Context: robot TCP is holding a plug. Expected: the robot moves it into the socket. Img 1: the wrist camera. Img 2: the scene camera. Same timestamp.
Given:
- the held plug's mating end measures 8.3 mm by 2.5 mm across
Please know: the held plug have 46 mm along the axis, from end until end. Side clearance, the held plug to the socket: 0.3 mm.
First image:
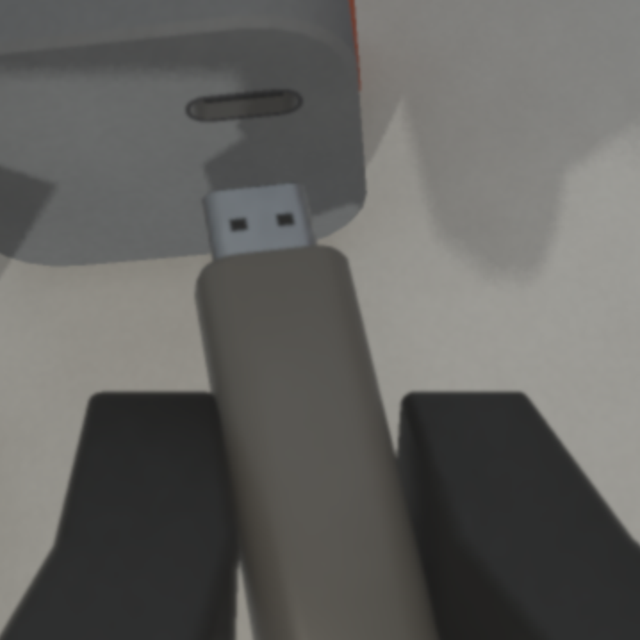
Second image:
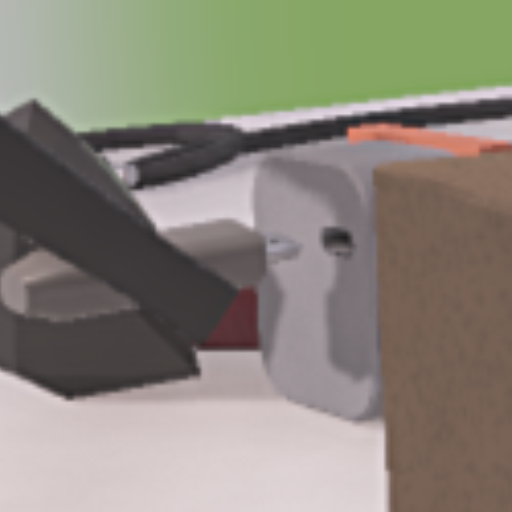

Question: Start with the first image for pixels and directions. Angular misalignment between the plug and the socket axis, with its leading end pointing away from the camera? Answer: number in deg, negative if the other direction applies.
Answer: -1
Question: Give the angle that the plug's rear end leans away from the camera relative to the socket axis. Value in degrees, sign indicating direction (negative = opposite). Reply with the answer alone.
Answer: 1
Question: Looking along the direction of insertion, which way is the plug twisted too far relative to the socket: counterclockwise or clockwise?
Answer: clockwise
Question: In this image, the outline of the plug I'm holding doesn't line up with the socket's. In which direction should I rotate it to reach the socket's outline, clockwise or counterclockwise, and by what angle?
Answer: Counterclockwise, 11°.
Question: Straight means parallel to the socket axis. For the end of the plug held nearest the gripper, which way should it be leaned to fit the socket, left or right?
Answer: left
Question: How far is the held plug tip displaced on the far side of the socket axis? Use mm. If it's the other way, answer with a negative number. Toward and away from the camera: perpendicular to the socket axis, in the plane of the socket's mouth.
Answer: -0.8
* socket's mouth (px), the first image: (243, 105)
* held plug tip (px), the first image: (252, 192)
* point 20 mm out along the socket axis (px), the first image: (260, 332)
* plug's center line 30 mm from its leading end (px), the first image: (333, 586)
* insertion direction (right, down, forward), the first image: [-0.02, -0.80, 0.60]
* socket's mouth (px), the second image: (337, 241)
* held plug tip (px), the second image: (285, 243)
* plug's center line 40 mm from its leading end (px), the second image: (48, 286)
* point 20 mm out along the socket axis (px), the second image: (214, 257)
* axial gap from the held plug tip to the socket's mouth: 8.6 mm
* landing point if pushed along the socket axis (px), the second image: (337, 236)
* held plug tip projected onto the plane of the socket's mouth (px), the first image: (246, 100)
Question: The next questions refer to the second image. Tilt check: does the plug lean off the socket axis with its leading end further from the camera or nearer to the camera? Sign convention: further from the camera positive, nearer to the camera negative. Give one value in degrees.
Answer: 6
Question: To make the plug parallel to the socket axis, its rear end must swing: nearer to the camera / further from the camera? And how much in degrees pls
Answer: further, 6°
